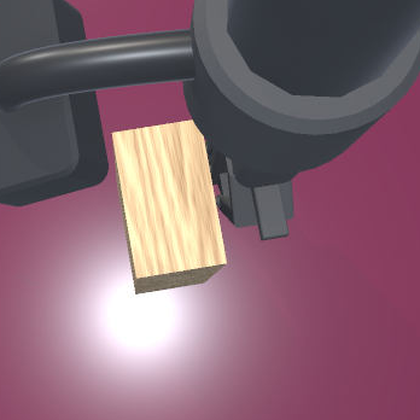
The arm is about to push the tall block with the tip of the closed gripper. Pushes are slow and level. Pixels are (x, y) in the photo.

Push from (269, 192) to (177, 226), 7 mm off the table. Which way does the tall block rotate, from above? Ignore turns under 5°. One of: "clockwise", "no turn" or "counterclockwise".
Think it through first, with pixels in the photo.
In the photo, it goes mostly left.
The center of mass is at (163, 217). Projected to the push's height, it's at (160, 230).
The push's line passes through the center of mass.
Pushing left, through the center of mass, slides it with almost no turn.
Answer: no turn
